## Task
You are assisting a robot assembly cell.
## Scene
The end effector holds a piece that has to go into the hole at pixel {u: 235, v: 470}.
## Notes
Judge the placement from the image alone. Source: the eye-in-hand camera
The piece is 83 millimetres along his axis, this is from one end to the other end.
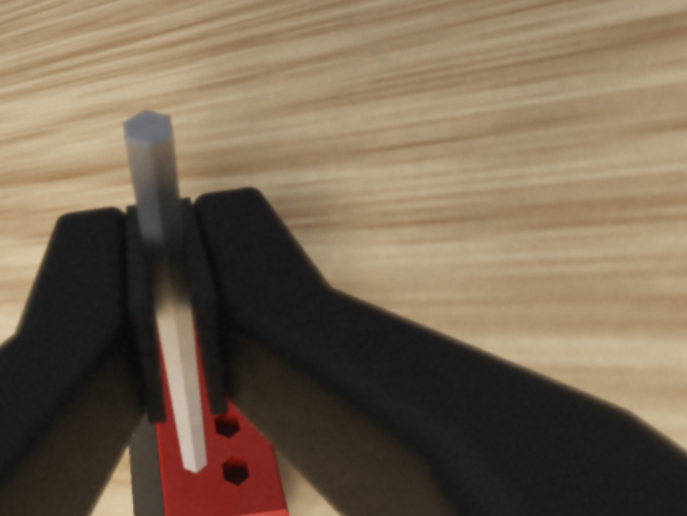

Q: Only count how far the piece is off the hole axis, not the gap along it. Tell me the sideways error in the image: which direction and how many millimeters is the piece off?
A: Left, 7 mm
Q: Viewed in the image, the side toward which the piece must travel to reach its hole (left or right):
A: Right
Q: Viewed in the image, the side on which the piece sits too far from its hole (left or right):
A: Left
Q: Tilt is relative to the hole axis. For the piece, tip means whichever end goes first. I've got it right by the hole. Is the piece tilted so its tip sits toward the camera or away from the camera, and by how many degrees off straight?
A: Tip away from the camera, 2°
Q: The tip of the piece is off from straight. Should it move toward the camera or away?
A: toward
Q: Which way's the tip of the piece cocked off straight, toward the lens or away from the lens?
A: Away
